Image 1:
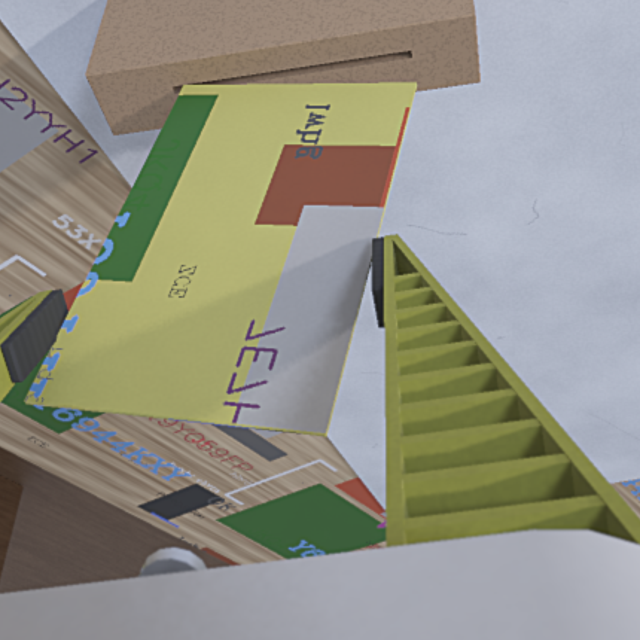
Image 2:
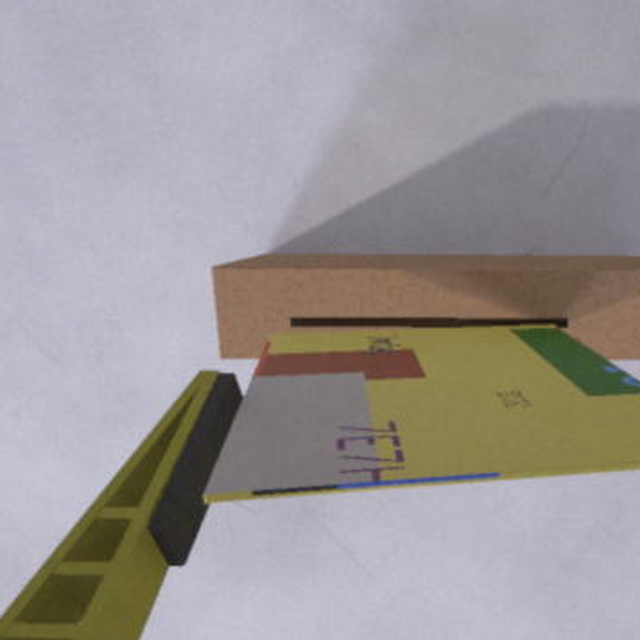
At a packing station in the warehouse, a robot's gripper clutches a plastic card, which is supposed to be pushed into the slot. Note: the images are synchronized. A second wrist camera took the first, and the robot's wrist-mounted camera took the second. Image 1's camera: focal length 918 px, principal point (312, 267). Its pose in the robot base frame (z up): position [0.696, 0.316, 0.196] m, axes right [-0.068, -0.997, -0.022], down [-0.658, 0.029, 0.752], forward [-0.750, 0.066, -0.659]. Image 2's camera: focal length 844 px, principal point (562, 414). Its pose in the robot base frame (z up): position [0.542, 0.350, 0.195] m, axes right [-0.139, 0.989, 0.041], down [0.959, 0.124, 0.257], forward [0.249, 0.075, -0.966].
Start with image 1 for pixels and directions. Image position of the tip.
(296, 84)
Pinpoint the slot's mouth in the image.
(290, 72)
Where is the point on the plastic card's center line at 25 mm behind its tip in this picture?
(266, 162)
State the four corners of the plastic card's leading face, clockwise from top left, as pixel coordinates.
(189, 84), (410, 82), (410, 85), (190, 87)
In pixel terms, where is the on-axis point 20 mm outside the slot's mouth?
(286, 130)
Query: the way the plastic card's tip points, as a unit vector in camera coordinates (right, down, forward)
[0.23, -0.75, 0.61]
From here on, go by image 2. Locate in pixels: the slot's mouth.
(430, 322)
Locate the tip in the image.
(417, 331)
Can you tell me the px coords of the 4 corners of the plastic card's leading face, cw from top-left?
(277, 333), (546, 324), (546, 329), (278, 338)
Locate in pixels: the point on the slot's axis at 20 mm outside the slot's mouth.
(417, 339)
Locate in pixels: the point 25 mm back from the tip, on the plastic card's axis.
(431, 356)
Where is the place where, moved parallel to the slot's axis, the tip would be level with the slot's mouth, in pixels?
(421, 326)
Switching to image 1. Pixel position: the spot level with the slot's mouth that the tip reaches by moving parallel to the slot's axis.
(297, 68)
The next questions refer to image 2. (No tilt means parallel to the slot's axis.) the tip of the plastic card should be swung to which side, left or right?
right
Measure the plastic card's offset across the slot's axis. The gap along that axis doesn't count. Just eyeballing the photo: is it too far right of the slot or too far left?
It's too far left.
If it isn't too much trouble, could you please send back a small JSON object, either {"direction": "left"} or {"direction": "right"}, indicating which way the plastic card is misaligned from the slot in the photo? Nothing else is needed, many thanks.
{"direction": "left"}
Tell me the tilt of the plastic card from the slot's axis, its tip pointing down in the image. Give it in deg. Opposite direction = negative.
-1
